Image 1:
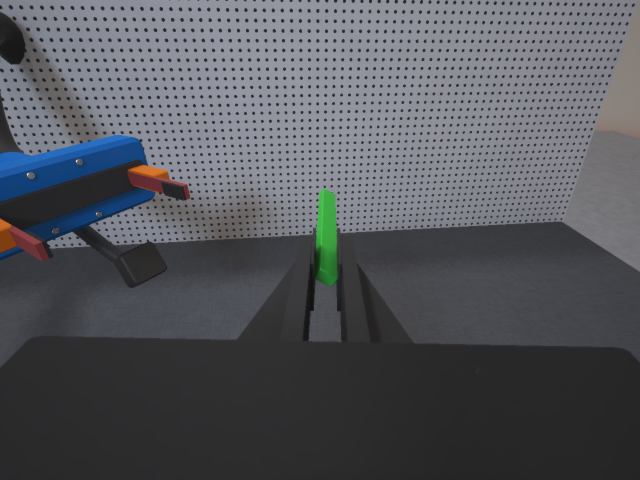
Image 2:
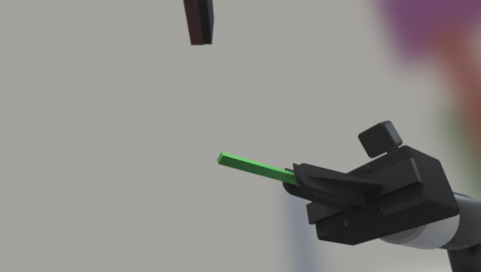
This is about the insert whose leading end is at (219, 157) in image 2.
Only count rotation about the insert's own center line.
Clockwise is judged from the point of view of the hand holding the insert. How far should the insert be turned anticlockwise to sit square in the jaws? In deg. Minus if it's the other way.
30
